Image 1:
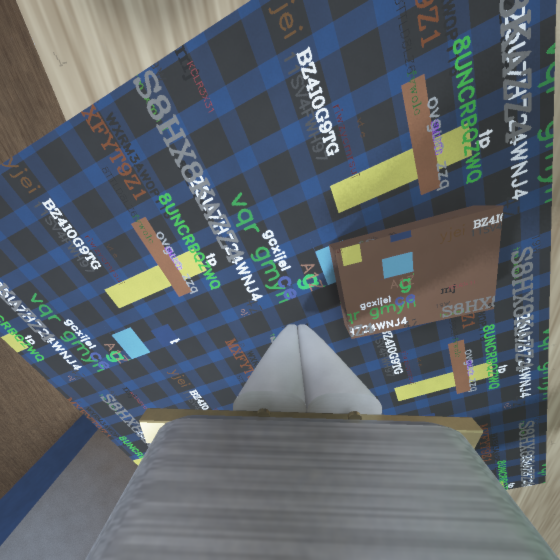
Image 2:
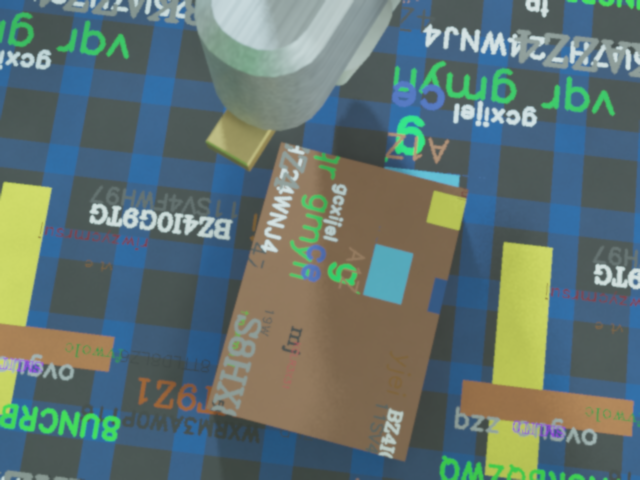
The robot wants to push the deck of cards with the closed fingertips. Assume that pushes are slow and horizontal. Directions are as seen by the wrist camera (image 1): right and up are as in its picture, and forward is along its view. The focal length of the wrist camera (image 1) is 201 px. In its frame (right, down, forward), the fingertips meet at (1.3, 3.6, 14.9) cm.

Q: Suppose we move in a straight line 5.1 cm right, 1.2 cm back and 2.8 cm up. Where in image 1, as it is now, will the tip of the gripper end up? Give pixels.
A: (373, 292)

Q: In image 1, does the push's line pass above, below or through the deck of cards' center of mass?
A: Through it

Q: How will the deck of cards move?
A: It slides along with almost no turn.

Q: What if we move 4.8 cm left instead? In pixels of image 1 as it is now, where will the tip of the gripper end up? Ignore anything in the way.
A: (231, 328)

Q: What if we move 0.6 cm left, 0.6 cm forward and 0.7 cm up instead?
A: (288, 318)

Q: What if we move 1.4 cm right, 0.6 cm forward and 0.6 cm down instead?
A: (315, 334)

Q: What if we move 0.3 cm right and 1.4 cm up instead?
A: (301, 310)

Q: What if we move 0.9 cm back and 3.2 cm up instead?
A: (298, 286)

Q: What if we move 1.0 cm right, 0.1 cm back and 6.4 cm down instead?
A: (310, 416)
